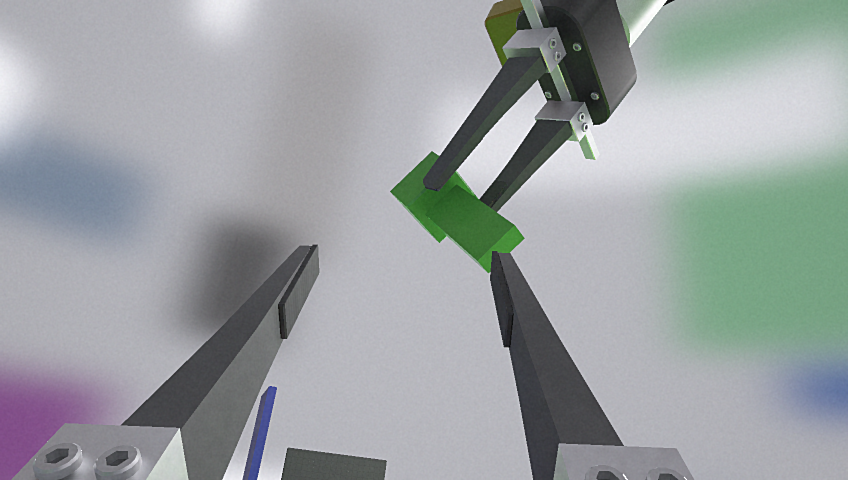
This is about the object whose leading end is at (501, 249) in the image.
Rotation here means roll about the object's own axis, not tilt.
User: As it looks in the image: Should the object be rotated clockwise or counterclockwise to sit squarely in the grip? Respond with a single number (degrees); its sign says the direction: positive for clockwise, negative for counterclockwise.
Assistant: 5
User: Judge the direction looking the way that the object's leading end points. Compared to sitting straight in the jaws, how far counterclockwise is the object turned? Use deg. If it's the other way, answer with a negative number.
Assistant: -5
